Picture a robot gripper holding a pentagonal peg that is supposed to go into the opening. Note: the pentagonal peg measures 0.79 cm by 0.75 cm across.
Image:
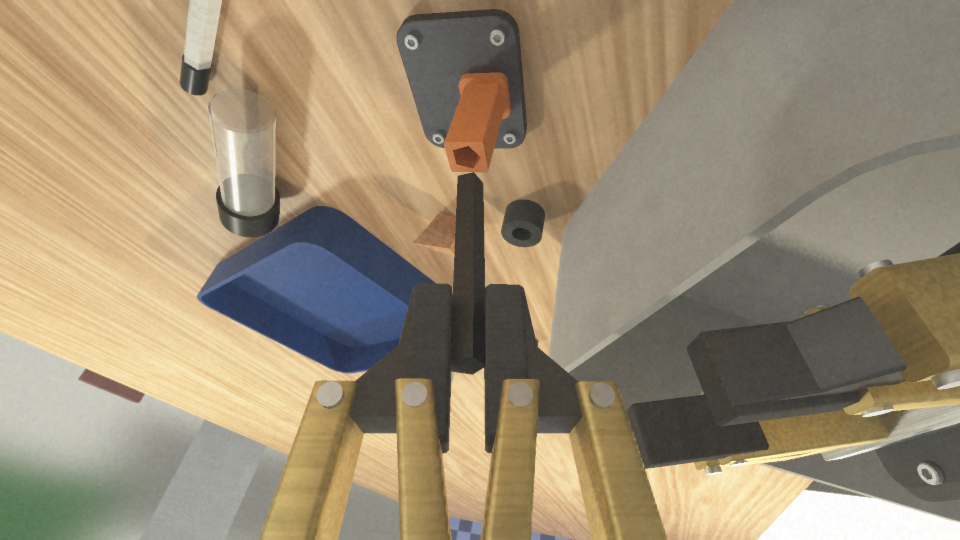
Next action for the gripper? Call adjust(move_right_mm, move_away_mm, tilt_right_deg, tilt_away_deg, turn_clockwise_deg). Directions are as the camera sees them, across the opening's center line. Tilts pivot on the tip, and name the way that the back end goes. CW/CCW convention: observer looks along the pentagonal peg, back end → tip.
adjust(-2.9, -4.2, -10, 8, -10)

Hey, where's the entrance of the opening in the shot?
(466, 157)

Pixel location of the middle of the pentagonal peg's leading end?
(469, 182)

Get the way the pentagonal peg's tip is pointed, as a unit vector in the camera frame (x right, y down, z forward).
[-0.01, -0.77, 0.64]

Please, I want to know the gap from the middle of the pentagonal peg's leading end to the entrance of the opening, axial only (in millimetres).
5 mm

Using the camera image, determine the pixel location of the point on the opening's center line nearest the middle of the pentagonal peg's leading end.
(462, 169)

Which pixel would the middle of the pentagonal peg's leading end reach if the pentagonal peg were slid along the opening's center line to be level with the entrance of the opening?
(472, 170)
